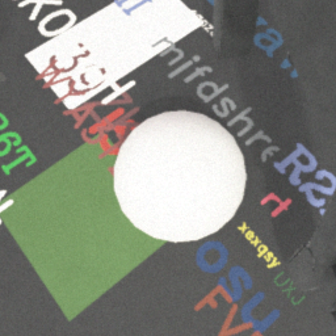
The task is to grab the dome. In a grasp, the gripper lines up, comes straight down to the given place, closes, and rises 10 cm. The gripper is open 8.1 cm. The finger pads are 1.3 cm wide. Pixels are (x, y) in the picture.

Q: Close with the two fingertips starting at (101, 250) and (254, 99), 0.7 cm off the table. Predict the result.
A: It's held firmly, and lifts cleanly.
